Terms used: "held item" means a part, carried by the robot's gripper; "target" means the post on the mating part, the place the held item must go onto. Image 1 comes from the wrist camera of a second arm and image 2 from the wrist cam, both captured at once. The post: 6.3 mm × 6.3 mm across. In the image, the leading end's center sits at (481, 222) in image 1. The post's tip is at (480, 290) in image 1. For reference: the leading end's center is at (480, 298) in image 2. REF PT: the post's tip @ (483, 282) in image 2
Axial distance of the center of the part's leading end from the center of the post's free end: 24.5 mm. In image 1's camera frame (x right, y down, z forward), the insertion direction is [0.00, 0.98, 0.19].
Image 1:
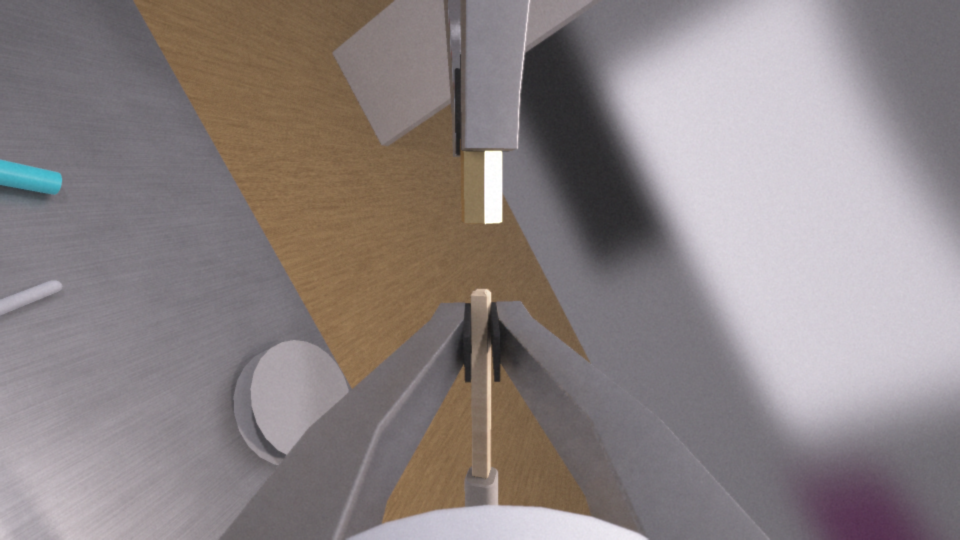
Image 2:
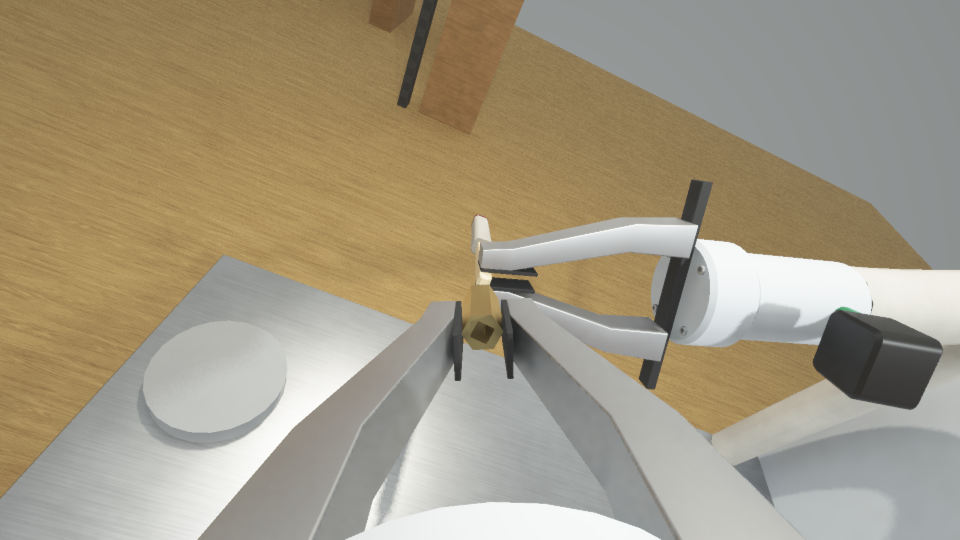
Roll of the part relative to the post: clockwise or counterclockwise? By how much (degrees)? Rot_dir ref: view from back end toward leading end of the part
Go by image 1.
Clockwise, 6.9°
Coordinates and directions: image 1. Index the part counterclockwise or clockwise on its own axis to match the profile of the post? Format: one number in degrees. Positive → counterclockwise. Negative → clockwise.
6.9
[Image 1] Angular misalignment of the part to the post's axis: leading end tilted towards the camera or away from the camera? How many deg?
0.0°
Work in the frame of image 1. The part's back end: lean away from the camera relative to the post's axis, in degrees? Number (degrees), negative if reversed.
0.0
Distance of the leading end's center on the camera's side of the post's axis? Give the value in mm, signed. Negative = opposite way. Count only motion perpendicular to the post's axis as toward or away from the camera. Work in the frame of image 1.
-1.9
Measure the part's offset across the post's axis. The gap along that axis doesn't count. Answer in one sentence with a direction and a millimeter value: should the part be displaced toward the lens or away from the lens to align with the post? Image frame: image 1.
It should be displaced 1.9 mm toward the lens.
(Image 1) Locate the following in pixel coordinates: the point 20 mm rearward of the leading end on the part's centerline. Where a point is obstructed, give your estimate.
(480, 165)
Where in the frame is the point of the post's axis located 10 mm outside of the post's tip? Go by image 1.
(480, 263)
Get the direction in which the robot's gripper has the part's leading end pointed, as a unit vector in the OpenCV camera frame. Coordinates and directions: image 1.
[0.00, 0.98, 0.19]
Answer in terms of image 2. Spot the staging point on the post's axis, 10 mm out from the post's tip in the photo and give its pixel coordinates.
(484, 288)
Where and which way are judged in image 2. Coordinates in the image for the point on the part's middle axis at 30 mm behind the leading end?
(482, 327)
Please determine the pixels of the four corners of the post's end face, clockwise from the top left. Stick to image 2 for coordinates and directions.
(480, 275), (490, 279), (487, 288), (477, 285)
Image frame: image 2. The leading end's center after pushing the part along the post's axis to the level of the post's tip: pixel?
(480, 281)
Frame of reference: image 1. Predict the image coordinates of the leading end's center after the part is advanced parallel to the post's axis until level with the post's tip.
(481, 288)
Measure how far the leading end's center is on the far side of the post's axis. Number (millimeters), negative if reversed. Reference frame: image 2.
-0.5
